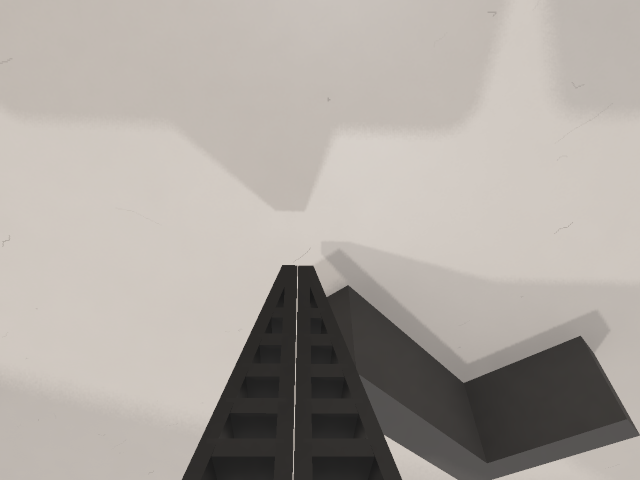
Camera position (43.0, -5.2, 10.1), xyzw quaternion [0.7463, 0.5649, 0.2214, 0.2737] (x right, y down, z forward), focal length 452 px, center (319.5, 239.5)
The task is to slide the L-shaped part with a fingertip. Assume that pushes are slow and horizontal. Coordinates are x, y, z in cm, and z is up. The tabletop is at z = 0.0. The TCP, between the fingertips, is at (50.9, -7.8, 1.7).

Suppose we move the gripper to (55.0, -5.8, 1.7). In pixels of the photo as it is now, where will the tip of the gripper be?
(398, 347)

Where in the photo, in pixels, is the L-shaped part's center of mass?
(459, 399)

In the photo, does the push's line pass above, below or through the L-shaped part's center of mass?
Through it

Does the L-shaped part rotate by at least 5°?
No.
